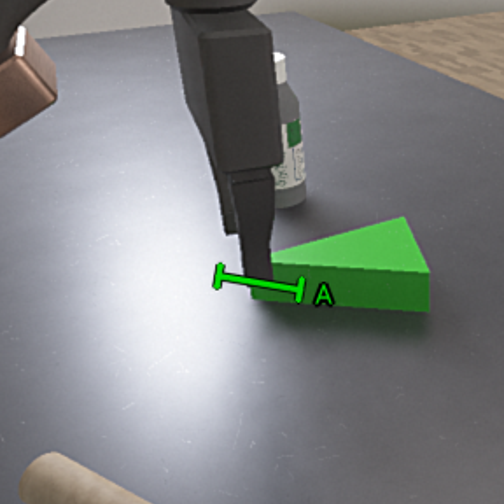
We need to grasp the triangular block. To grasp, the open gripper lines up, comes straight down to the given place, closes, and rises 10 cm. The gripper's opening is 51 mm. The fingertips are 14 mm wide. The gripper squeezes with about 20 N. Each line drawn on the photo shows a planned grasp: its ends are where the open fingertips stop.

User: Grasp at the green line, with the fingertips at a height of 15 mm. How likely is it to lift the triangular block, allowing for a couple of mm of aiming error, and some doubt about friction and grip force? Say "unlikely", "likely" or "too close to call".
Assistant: unlikely
